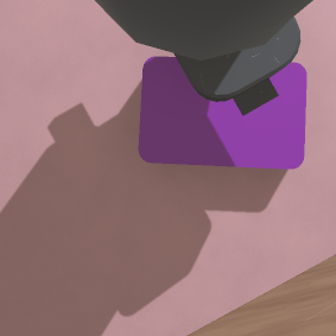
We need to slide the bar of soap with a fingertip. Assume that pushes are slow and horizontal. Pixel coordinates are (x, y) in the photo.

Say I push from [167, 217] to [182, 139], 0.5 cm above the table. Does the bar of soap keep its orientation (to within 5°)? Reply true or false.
false
